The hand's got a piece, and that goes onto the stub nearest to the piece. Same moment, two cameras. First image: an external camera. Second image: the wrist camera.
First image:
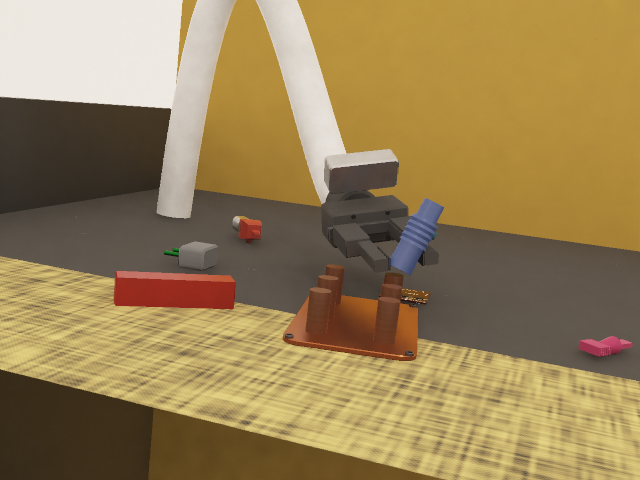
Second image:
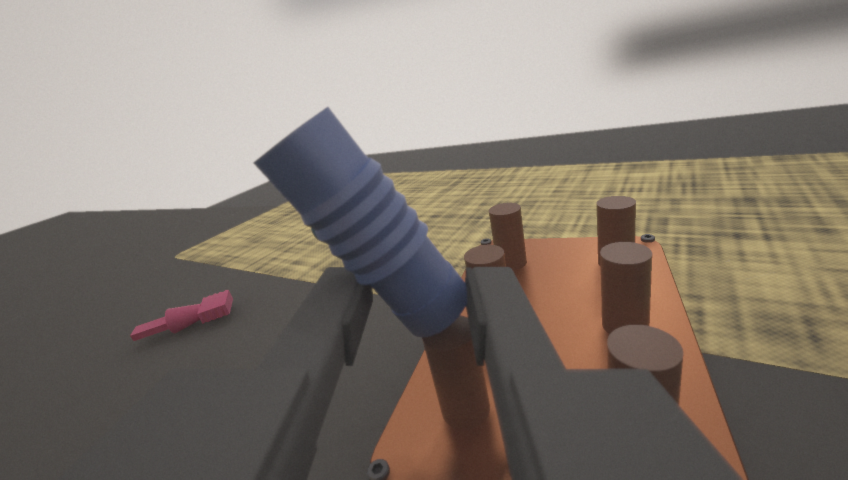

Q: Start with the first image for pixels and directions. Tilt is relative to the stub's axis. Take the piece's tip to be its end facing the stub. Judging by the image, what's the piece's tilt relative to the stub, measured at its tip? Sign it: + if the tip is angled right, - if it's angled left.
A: -21°
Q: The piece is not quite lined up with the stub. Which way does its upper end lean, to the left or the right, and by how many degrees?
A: To the right, 21°
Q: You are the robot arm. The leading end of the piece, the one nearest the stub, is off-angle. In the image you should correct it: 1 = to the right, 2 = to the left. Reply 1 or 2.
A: 1
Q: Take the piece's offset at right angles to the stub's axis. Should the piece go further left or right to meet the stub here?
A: left
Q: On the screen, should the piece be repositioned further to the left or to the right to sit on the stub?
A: It should be repositioned further to the left.
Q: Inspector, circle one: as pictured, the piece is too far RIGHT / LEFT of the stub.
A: Right
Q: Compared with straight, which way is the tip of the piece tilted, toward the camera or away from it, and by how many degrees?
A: Toward the camera, 11°
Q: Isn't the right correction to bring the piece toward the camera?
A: No
